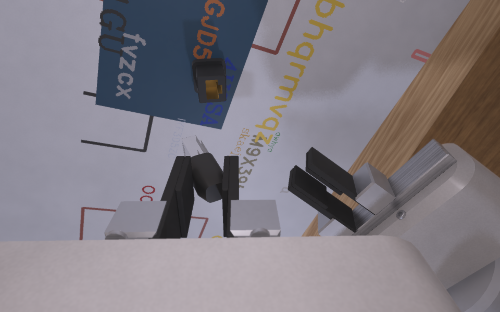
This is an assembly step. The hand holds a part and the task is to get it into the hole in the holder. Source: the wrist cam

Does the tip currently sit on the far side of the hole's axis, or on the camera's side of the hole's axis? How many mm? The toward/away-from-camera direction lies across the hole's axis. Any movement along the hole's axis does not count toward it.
Far side, 4.6 mm
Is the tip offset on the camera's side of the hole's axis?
No
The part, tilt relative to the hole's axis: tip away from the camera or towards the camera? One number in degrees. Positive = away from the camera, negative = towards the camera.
0
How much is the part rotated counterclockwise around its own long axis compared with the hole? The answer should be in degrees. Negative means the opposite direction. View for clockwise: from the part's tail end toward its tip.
0
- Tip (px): (189, 146)
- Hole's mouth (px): (212, 89)
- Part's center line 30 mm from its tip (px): (213, 188)
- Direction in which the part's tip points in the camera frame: [-0.44, -0.57, 0.69]
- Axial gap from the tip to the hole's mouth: 44.9 mm
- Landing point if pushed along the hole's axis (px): (187, 99)
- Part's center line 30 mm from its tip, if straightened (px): (192, 193)
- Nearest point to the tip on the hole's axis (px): (221, 135)
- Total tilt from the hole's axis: 16°
